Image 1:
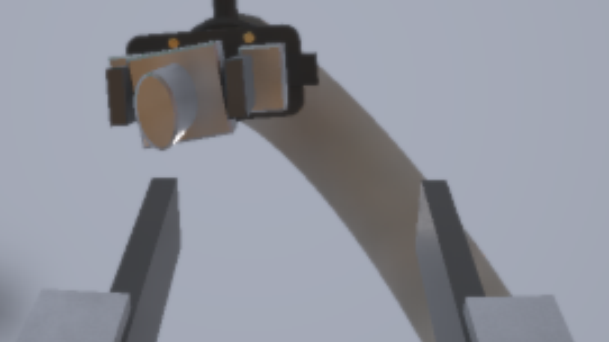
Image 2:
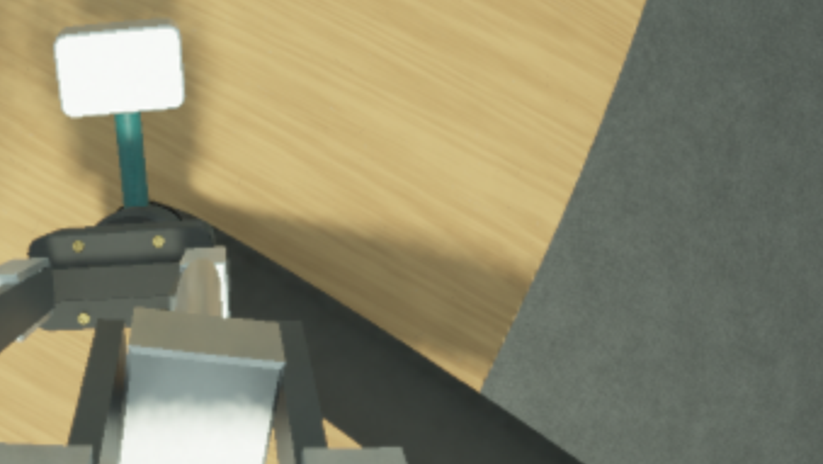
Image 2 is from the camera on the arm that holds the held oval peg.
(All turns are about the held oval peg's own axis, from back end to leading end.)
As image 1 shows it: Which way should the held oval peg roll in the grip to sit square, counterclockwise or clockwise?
Clockwise
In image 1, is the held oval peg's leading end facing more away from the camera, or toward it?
Toward
